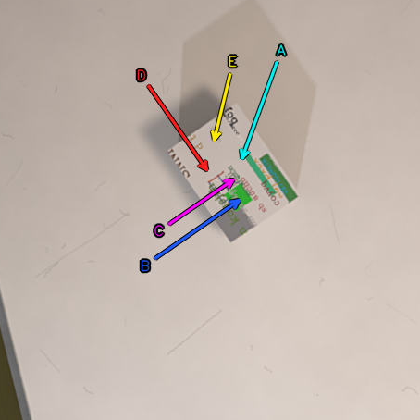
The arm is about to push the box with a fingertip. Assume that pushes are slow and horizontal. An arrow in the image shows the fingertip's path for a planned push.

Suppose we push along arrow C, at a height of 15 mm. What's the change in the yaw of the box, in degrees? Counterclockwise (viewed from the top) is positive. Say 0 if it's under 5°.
0

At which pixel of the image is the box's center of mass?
(235, 176)

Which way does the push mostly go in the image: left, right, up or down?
right

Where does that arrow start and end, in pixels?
From (169, 223) to (232, 179)
